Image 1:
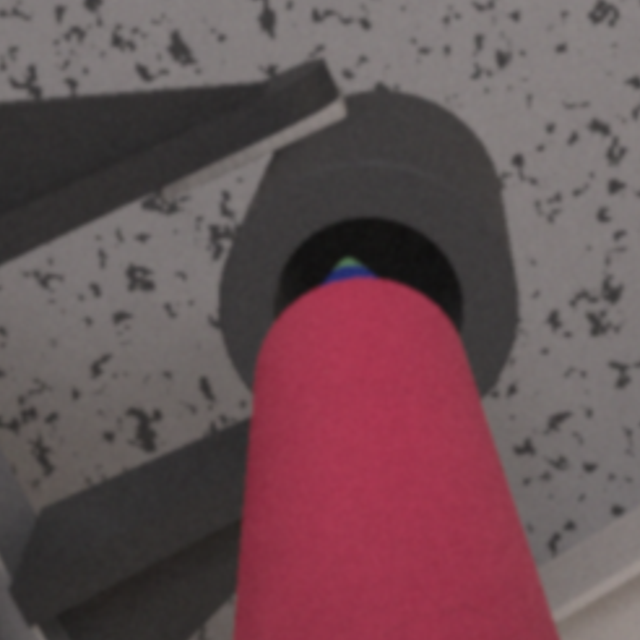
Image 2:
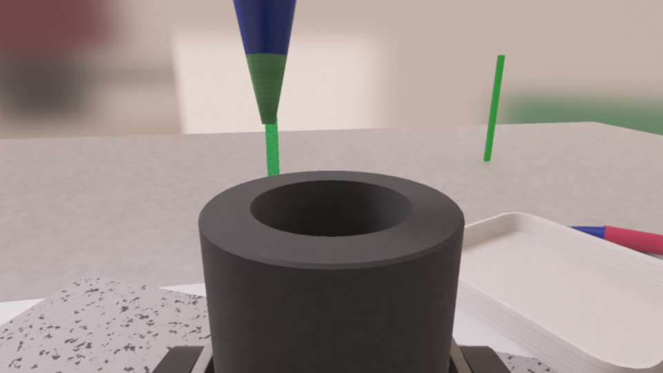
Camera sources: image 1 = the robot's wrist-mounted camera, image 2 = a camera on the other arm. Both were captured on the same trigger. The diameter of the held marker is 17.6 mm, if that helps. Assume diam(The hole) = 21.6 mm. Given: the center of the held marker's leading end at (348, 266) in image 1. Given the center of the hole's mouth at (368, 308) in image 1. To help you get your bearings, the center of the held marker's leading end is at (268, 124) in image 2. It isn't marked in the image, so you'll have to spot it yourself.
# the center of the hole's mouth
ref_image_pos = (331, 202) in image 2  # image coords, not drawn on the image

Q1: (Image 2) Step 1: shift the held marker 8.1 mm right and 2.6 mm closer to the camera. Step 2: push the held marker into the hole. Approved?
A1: Not yet. Tilt the held marker's rear end 6° closer to the camera, pivoting on its leading end. Then make that move, and push it straight in.
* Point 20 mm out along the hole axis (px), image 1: (359, 377)
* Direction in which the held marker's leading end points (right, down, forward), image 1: [-0.10, -0.16, 0.98]
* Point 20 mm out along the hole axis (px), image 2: (331, 45)
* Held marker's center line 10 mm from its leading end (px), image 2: (266, 44)
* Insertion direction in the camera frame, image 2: [0.00, 0.95, 0.30]
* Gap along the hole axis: 10.3 mm
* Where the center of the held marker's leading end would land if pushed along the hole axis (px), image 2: (272, 198)
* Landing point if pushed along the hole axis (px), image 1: (353, 237)
